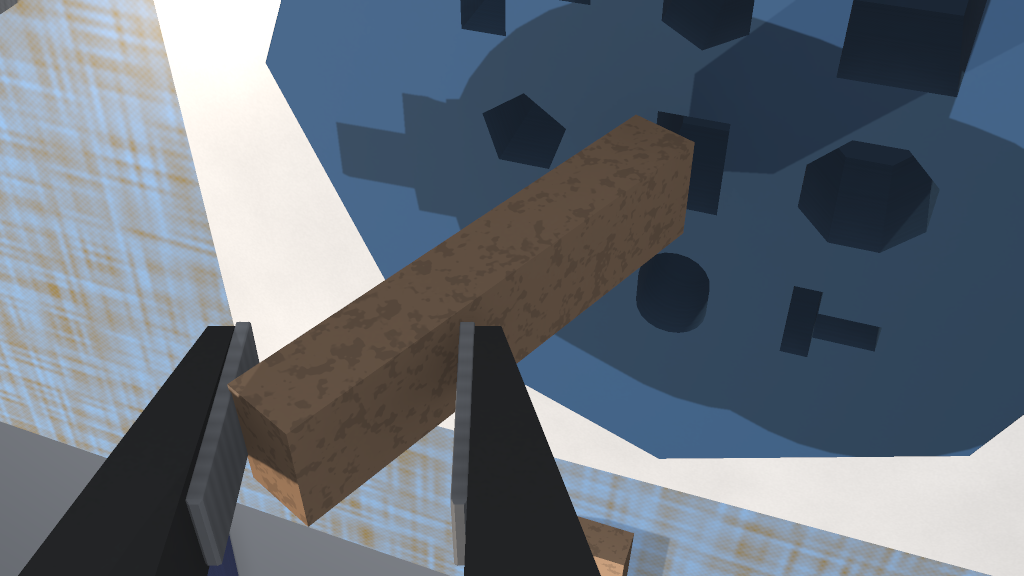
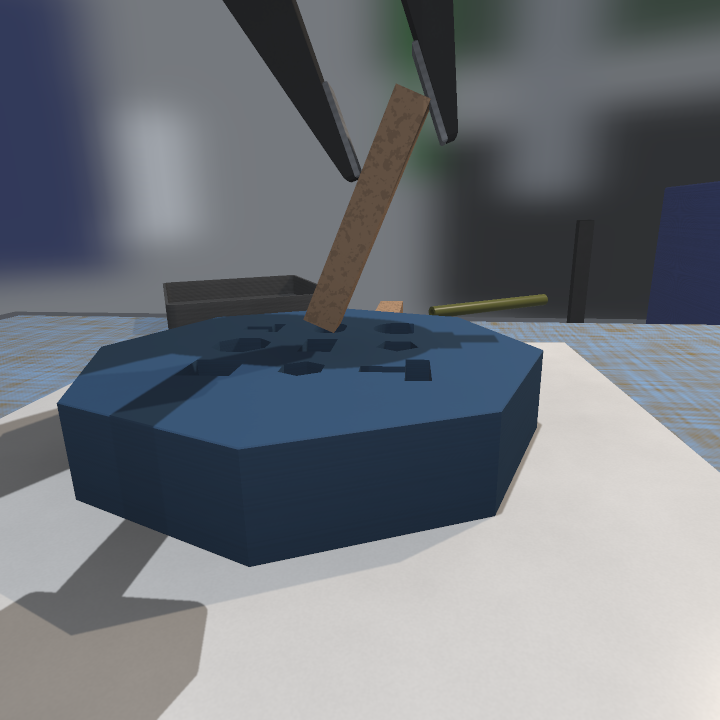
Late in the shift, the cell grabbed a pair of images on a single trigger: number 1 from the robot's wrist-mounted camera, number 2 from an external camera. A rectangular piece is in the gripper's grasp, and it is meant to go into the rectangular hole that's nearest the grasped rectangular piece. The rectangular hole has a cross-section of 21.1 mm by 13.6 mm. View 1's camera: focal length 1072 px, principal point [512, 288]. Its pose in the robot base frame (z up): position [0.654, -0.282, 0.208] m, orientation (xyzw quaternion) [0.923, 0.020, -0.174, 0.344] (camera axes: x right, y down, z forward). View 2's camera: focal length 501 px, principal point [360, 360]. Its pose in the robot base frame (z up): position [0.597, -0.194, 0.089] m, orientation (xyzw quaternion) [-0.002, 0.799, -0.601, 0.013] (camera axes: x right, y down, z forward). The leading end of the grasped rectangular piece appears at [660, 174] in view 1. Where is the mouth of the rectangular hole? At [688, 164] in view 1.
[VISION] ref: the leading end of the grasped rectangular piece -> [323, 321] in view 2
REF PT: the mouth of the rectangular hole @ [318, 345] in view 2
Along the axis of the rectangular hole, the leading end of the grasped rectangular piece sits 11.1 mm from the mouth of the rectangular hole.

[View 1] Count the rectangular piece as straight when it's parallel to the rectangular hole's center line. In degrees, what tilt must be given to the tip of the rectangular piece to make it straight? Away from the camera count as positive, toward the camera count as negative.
+7°

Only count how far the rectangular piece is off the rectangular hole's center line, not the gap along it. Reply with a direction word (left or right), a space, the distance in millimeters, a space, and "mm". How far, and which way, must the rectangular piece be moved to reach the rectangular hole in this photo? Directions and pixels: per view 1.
right 4.1 mm

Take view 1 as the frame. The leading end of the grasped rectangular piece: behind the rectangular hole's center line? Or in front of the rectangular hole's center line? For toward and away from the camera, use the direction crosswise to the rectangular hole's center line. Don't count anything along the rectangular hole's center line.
in front

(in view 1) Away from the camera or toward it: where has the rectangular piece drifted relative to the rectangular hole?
Toward it

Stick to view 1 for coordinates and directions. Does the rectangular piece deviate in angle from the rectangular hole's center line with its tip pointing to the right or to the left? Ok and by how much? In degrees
23° right

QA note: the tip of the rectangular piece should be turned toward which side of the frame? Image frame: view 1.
Left

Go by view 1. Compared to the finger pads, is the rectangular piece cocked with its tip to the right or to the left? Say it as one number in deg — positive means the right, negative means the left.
43

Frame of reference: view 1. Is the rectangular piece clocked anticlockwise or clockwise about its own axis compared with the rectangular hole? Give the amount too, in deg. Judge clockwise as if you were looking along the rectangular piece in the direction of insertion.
0°
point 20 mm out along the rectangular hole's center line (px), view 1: [663, 225]
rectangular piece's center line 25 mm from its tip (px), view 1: [570, 239]
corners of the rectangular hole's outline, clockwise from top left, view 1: [657, 111], [730, 123], [716, 215], [649, 201]
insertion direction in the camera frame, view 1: [0.33, -0.63, 0.70]
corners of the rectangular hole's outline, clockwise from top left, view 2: [307, 339], [337, 339], [330, 351], [296, 351]
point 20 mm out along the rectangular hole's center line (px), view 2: [316, 297]
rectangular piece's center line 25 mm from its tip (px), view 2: [346, 264]
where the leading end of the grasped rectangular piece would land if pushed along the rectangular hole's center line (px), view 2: [324, 347]
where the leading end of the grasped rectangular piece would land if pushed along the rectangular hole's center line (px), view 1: [673, 142]

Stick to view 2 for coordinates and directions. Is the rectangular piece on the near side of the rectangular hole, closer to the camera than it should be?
Yes

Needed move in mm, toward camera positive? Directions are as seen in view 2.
-4.8 mm
